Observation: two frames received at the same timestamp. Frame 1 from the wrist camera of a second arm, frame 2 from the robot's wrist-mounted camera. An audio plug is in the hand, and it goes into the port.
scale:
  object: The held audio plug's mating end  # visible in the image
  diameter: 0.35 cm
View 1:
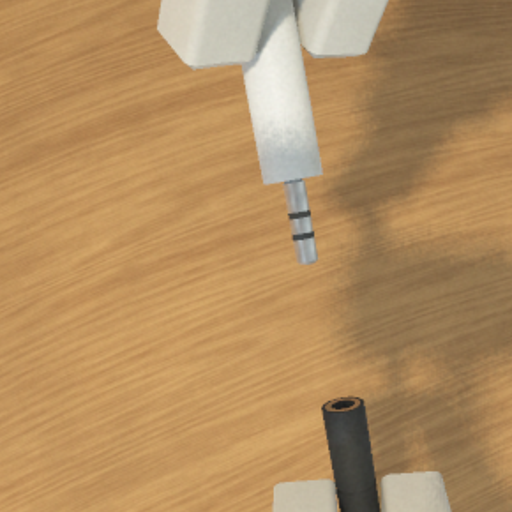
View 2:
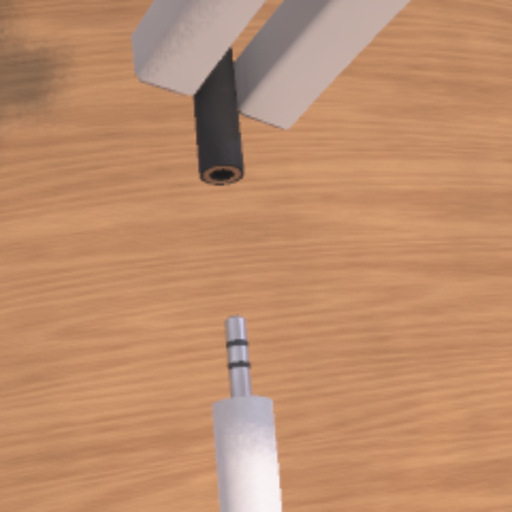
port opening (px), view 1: (342,404)
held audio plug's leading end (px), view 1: (308,263)
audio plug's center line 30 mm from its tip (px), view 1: (275,83)
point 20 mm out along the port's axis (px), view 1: (323,290)
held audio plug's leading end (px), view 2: (234,317)
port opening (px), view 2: (221,174)
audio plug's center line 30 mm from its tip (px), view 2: (250,505)
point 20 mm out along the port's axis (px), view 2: (231,285)
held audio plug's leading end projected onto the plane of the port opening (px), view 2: (223,183)
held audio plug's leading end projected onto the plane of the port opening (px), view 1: (332,401)

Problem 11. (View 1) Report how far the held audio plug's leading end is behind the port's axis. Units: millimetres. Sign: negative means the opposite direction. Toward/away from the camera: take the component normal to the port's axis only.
+2.5

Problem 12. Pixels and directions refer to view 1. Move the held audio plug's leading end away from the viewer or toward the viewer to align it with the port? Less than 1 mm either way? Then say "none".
toward
